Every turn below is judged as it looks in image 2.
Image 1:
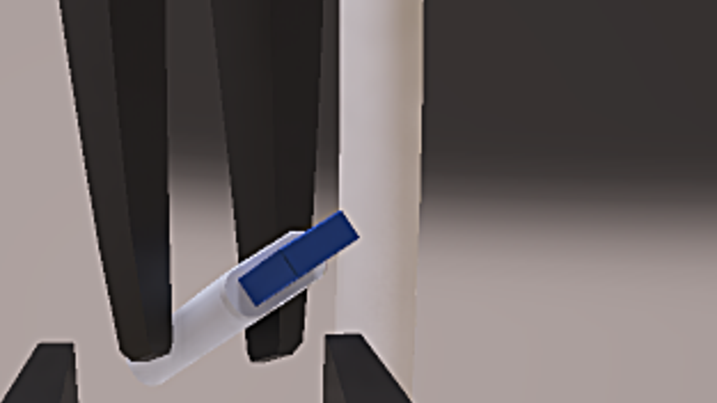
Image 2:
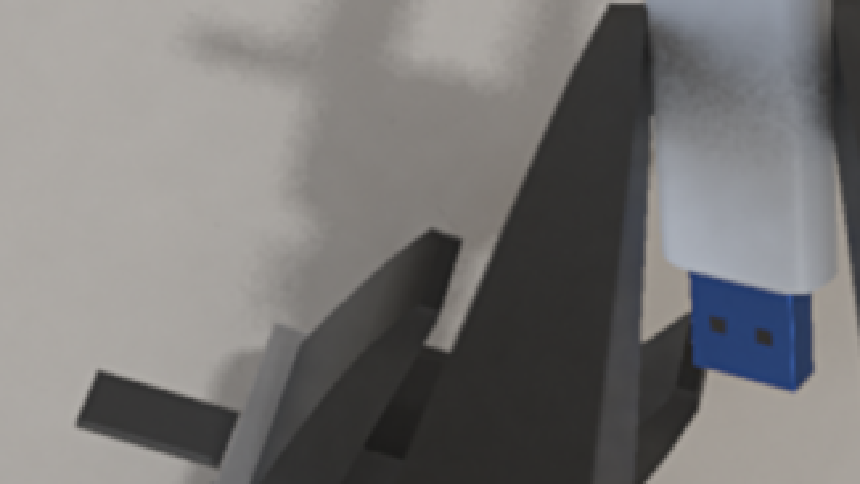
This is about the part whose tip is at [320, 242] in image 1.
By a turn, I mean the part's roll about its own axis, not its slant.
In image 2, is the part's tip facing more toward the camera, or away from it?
Away
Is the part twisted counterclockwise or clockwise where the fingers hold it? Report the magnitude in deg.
Clockwise, 30°
